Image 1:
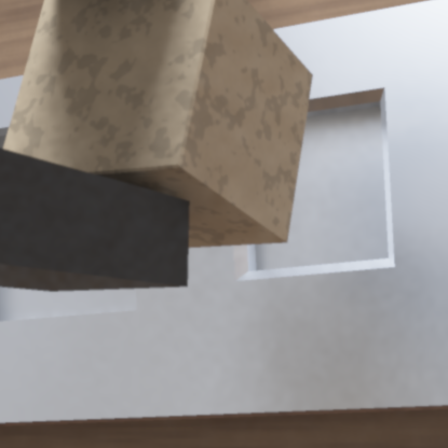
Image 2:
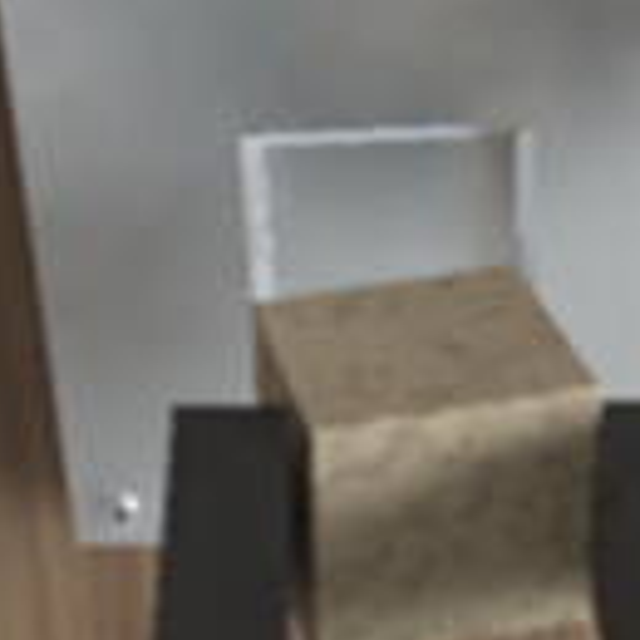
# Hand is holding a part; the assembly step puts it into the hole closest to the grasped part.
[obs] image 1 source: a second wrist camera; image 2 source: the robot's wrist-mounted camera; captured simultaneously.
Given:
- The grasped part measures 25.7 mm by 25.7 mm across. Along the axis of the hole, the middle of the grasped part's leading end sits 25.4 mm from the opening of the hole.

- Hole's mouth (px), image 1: (308, 186)
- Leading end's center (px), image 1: (221, 163)
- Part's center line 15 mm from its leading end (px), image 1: (150, 108)
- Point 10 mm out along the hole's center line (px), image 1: (276, 175)
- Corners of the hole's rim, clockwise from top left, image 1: (236, 119), (376, 98), (384, 257), (242, 270)
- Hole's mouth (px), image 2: (392, 258)
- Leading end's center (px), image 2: (384, 394)
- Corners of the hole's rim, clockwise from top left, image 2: (257, 151), (518, 139), (520, 359), (275, 368)
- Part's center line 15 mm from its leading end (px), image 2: (430, 482)
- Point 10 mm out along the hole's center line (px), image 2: (393, 306)
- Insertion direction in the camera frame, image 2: [0.04, -0.51, 0.86]
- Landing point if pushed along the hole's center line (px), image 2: (382, 262)
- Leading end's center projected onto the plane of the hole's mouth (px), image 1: (311, 192)

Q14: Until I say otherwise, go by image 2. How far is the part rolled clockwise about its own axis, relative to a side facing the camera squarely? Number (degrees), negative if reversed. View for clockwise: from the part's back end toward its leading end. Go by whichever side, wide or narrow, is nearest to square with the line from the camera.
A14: 23.0

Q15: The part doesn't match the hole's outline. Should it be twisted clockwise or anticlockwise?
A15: anticlockwise

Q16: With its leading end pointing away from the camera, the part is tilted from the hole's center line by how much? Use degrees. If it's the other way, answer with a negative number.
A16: 0.1

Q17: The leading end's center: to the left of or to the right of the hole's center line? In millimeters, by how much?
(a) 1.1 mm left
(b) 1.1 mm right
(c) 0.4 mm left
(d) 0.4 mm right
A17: a

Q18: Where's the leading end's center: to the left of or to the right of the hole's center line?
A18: Left

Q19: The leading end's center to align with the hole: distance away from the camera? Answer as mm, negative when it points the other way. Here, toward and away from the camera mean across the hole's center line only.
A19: -0.5

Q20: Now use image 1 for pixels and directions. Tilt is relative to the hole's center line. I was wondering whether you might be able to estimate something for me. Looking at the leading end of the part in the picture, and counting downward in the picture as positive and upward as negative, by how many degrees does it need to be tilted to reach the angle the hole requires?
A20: -14.7°
